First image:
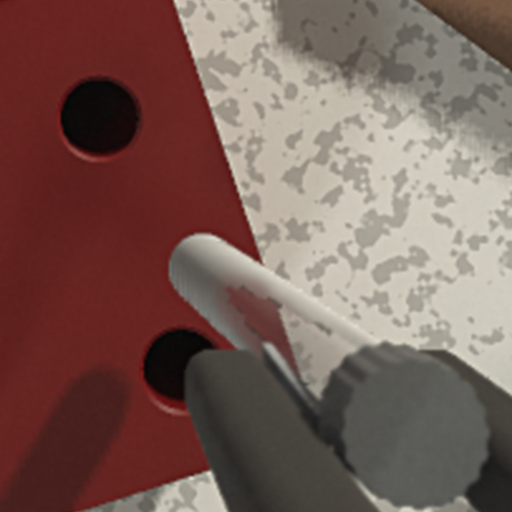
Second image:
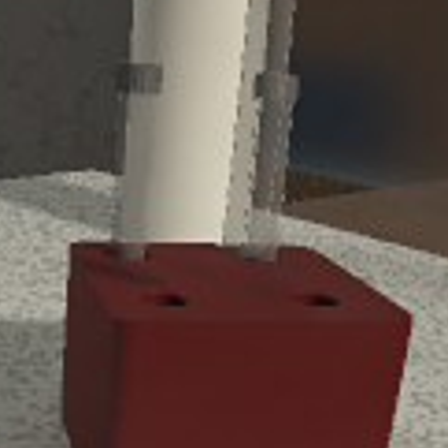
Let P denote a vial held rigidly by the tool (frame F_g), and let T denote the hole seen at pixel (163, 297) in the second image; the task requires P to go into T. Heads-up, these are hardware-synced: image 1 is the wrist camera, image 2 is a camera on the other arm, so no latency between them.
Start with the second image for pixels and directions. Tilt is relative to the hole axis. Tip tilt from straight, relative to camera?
3° away from the camera.
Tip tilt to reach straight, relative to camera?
3° toward the camera.
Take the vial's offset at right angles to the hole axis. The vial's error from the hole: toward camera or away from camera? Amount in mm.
Toward camera, 1 mm.
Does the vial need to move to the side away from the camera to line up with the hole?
Yes
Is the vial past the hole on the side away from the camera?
No
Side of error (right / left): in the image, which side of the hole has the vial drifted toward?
Right
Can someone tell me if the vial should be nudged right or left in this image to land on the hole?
It should be nudged left.
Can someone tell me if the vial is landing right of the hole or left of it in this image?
It's landing right of it.
